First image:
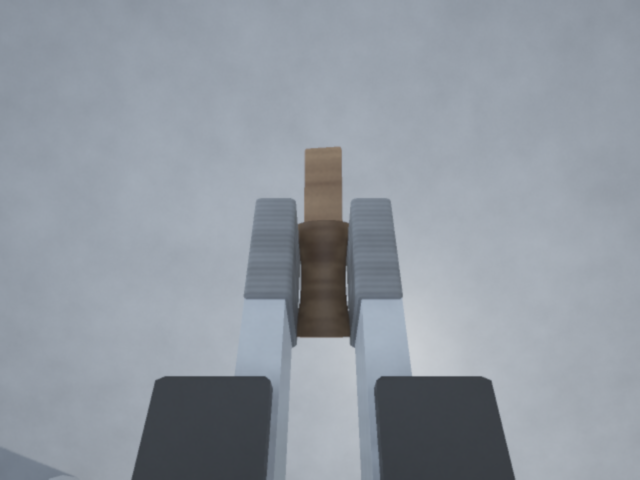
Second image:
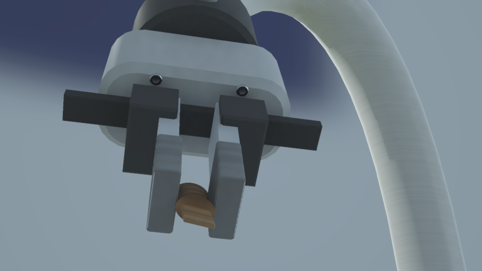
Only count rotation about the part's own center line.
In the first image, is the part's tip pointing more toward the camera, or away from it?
away
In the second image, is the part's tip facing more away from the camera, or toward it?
toward
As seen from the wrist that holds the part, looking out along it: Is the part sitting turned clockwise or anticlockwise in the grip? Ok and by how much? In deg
anticlockwise, 7.8 deg
